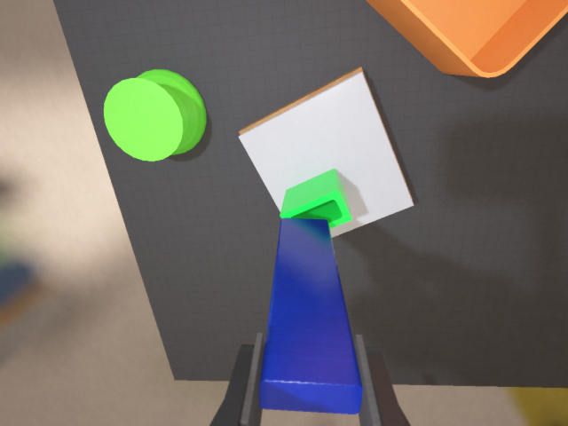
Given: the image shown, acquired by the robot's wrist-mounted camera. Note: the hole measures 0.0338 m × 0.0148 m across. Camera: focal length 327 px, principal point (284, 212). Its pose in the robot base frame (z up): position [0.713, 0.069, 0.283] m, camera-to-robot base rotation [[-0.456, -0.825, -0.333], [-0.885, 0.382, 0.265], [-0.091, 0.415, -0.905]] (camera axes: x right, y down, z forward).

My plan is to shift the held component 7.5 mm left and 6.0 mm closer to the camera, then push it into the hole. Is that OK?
Not yet. That move goes the wrong way. Tilt the held component's tail end 3° left and 3° farther from the camera, pivoting on its leading end. Roll it 29° counterclockwise, as seen from its tail end. Shift the held component 7.5 mm right and 6.0 mm closer to the camera. Then guide it straight in.

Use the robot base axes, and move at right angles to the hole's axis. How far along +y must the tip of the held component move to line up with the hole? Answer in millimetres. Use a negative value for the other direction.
-9.4

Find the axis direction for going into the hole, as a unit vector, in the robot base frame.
[0.00, 0.00, -1.00]

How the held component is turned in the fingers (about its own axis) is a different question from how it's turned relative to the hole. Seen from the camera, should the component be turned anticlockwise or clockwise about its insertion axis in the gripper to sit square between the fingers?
Anticlockwise

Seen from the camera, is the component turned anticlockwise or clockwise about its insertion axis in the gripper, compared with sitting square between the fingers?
Clockwise

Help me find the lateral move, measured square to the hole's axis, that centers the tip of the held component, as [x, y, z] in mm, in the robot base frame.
[1.8, -9.4, 0.0]
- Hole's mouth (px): (315, 217)
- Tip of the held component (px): (304, 227)
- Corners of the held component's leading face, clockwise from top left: (280, 217), (328, 219), (327, 236), (280, 234)
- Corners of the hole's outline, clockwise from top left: (288, 217), (334, 198), (343, 217), (298, 235)
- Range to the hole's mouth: 22.0 cm
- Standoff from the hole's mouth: 3.3 mm
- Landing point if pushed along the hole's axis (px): (304, 224)
